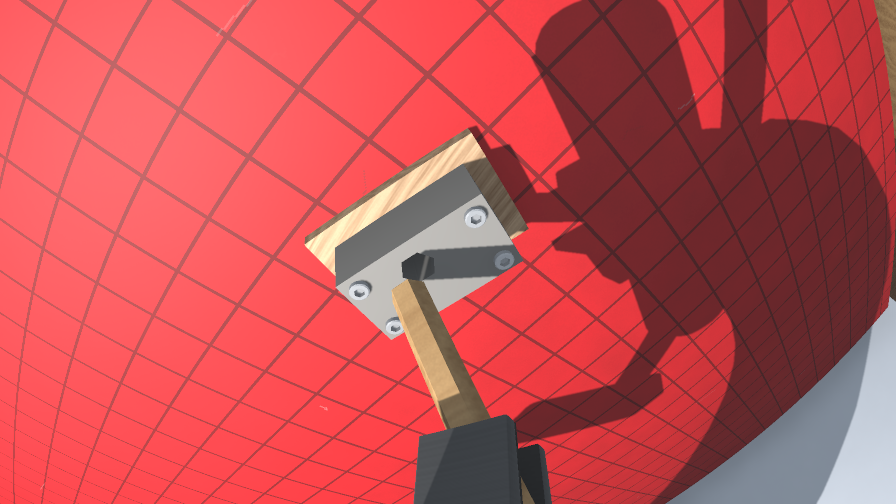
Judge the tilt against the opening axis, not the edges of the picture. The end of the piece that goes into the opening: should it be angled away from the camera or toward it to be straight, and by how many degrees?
Away from the camera, 10°
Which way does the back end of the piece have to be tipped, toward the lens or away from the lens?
Toward the lens
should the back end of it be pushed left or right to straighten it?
left
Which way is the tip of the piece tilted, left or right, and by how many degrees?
Left, 8 degrees
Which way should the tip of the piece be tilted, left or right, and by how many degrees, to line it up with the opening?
Right, 8 degrees
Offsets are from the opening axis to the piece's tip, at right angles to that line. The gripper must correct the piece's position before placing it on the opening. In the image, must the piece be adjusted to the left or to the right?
To the right
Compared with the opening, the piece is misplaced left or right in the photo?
Left
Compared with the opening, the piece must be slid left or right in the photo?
Right
